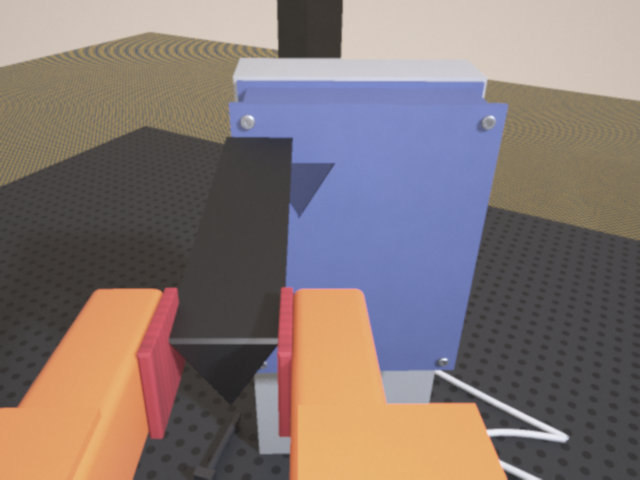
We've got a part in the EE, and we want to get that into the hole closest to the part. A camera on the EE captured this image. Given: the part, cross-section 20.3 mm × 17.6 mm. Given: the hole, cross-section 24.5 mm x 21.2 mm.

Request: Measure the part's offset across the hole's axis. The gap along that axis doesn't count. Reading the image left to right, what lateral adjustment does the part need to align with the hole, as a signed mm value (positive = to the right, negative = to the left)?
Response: +12.9 mm
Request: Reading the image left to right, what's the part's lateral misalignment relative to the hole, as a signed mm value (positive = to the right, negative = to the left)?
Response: -12.9 mm
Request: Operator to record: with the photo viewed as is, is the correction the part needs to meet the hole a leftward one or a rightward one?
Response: Rightward
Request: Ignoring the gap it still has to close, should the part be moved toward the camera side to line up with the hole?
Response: No
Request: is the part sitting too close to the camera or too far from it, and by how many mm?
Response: too close to the camera, 11.5 mm
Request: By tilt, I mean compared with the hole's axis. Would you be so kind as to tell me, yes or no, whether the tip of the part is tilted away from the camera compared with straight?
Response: No
